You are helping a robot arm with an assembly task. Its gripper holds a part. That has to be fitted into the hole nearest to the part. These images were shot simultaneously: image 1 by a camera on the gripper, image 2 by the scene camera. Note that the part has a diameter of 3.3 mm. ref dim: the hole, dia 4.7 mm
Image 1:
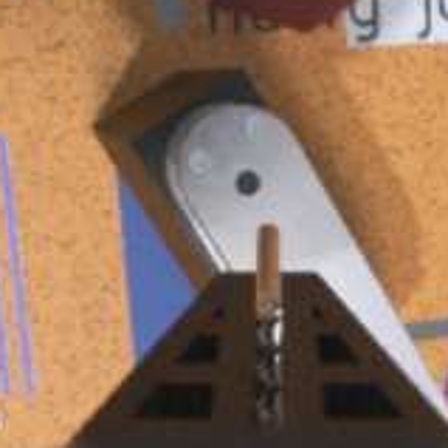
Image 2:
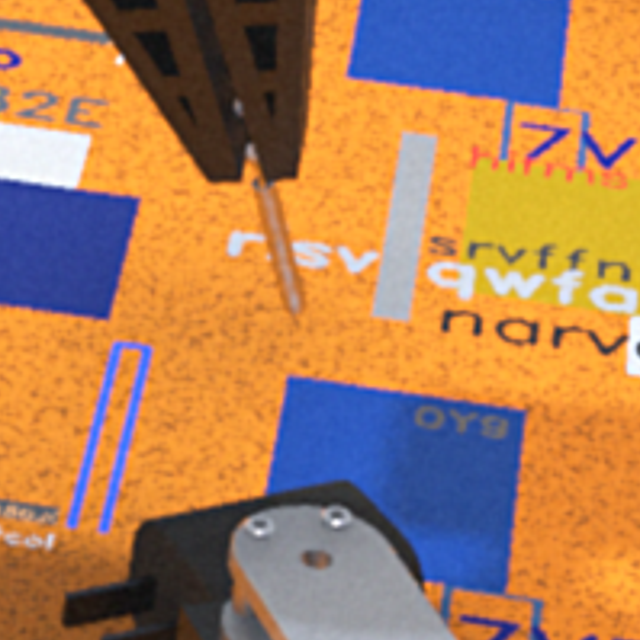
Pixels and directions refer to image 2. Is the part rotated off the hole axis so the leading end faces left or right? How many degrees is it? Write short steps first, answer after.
Leading end at (295, 307)
20 mm back along its center line: (268, 199)
If it were straight, that would be at (312, 178)
The difference has a component of 41.3 px left
At about 7.68 px/mm, that's 41.3 / 7.68 = 5.4 mm
Its rear end leans asin(5.4 / 20) = 16° that way, so its leading end points right
Answer: Right, 16°
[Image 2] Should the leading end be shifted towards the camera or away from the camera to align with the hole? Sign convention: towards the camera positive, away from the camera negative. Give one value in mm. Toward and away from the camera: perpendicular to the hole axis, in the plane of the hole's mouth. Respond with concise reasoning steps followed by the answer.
Image 2: leading end at (295, 307), hole at (316, 559)
Image 1: leading end at (268, 233), hole at (247, 183)
Let g be the gap along the axis, d the offset away from image 2's camera, and s the offset to the right in image 2
s ≈ -7.3 mm
In image 2 it looks 32.9 mm out along the axis: 0.83 g + 0.56 d = 32.9
In image 1 it looks 5.7 mm across the axis (down is positive): -0.9 d - 0.43 s = 5.7
Solving: g = 41.6 mm, d = -2.8 mm
Answer: -2.8
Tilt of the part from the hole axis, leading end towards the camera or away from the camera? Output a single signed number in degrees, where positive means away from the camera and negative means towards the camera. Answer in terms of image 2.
14
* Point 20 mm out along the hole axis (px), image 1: (277, 193)
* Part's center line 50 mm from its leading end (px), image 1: (267, 414)
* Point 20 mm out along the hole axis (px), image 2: (333, 438)
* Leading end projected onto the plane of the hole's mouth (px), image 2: (262, 563)
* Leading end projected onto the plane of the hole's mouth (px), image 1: (209, 203)
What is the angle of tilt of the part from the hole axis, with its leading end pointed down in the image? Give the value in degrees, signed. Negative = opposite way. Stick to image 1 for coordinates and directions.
-15
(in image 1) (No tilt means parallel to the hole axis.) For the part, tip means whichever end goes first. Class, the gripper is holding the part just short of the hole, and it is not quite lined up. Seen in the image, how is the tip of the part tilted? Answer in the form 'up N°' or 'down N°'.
up 15°
